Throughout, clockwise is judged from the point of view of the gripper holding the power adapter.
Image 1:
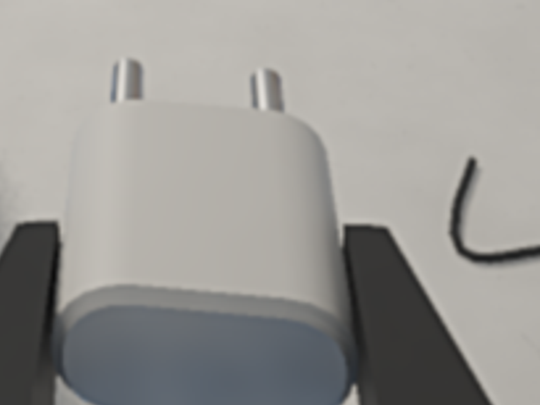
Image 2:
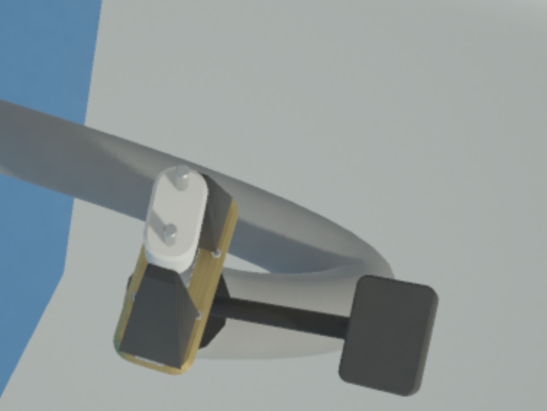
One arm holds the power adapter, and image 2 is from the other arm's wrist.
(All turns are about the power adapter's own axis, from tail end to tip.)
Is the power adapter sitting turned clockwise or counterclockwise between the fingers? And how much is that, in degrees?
5.4° clockwise
